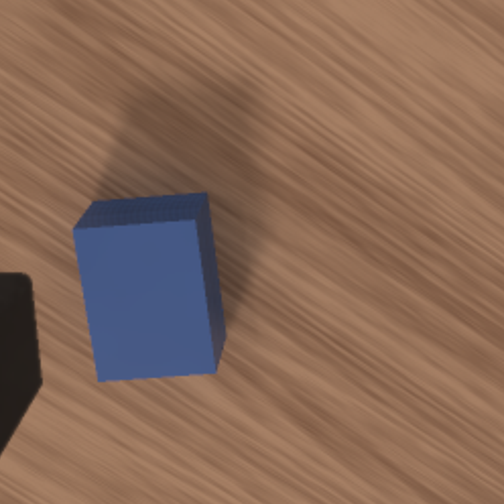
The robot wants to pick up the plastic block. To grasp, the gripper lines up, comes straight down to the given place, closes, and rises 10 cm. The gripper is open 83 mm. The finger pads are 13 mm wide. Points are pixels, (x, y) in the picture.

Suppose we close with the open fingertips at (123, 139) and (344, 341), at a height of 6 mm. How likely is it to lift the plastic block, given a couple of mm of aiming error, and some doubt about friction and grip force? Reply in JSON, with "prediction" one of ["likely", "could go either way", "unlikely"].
{"prediction": "unlikely"}
